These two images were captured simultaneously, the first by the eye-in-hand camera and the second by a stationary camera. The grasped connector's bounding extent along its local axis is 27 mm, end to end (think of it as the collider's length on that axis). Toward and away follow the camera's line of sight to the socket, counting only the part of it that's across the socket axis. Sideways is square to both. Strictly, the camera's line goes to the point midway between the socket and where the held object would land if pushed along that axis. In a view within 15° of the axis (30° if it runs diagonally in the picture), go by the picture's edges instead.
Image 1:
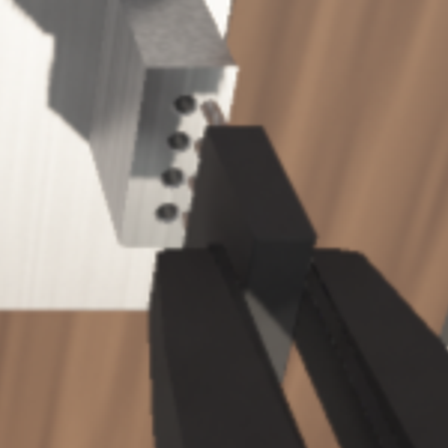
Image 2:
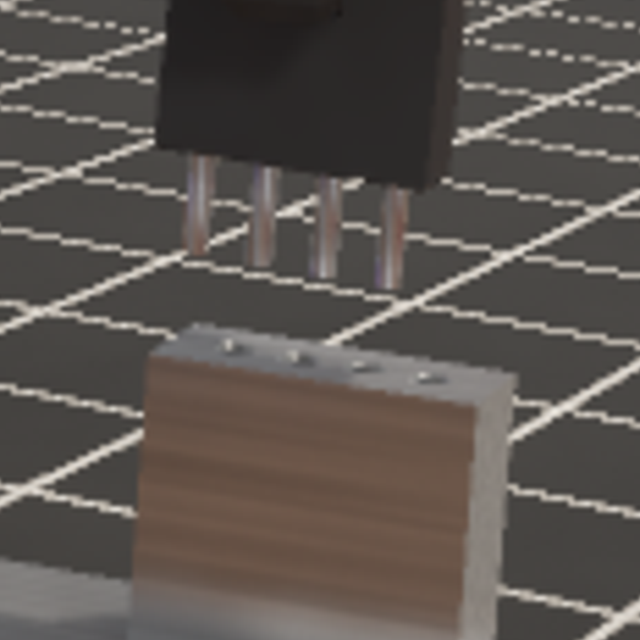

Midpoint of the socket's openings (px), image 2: (332, 363)

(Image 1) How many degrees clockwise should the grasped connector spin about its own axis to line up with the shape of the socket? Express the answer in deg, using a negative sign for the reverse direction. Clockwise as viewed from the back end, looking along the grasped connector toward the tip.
0.0

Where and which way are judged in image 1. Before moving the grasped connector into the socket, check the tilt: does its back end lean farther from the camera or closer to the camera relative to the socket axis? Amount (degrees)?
Farther, 1.8°
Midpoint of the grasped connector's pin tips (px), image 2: (289, 268)
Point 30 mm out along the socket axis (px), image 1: (238, 326)
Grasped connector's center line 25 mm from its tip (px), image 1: (261, 308)
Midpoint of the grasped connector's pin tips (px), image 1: (198, 162)
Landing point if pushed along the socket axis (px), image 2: (283, 353)
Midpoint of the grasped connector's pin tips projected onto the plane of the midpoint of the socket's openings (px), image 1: (186, 131)
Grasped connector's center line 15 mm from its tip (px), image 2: (310, 68)
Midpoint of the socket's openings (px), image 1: (176, 160)
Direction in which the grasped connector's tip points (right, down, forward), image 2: [-0.10, 0.99, 0.05]

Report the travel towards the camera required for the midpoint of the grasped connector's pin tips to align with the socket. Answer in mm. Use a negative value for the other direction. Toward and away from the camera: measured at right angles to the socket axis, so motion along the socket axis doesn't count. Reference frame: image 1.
-3.4

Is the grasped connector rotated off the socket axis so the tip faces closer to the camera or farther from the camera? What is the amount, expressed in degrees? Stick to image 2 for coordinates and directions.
Closer, 1.3°
